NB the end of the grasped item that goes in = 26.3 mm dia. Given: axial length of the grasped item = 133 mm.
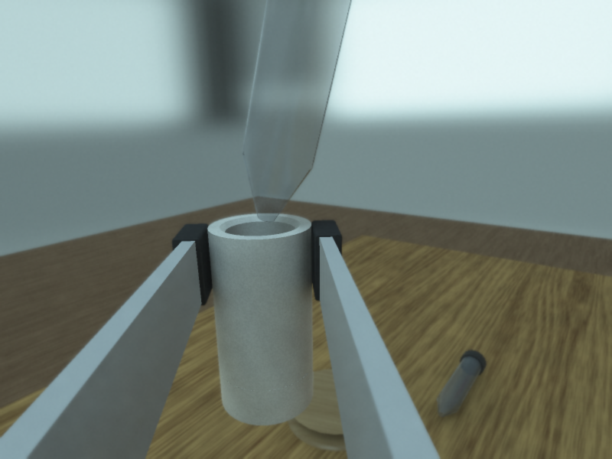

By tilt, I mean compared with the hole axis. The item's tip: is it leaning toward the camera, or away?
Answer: away
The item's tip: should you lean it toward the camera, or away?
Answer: toward
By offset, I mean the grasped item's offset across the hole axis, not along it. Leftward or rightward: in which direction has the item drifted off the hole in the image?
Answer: Rightward
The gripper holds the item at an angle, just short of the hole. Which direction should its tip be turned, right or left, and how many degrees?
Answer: Right, 13 degrees
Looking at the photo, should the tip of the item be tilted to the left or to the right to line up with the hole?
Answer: To the right.
